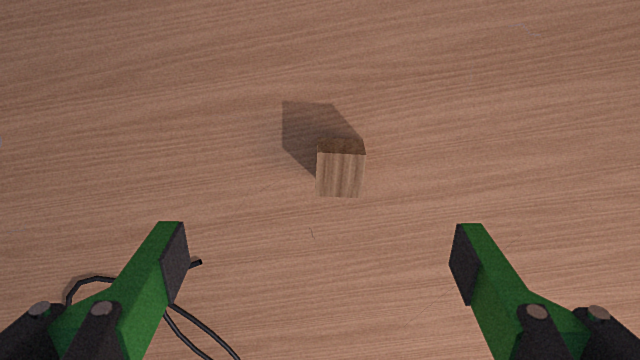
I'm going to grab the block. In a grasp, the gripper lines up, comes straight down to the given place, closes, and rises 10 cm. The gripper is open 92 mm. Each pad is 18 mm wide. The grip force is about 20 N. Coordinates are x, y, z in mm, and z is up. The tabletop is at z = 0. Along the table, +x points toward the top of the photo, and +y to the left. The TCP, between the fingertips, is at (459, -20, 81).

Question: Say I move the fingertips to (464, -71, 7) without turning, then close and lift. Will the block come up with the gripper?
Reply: No.

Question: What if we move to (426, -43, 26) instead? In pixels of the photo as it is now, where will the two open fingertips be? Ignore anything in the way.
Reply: (274, 228) and (455, 229)

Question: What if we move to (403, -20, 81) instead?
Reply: (209, 351) and (431, 353)
